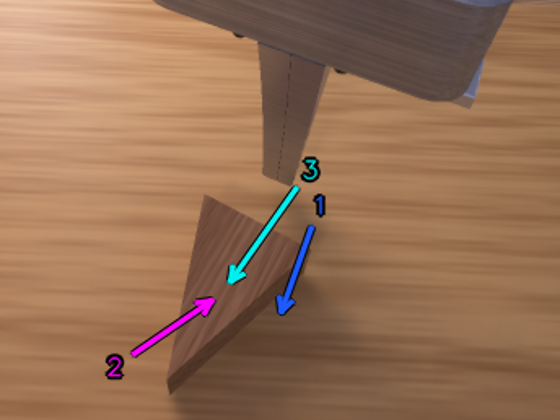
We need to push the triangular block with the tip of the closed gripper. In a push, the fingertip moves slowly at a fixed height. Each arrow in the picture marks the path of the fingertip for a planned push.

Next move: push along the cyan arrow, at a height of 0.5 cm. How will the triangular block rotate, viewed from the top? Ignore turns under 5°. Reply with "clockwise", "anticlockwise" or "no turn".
no turn
